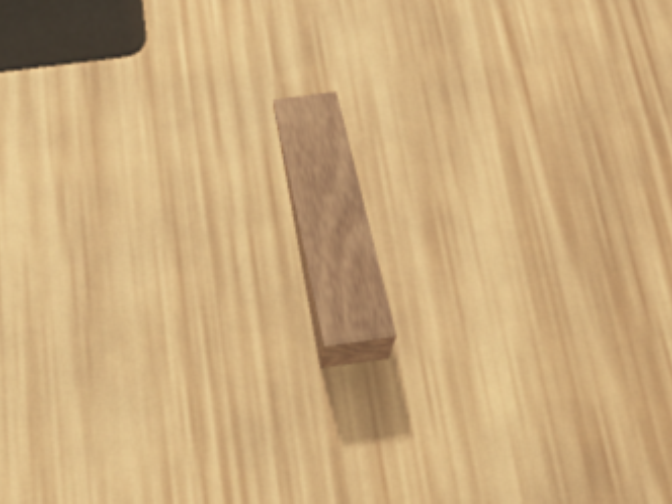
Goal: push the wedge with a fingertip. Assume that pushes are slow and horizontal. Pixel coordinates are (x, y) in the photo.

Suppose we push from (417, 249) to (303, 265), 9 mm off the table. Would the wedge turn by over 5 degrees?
Yes.
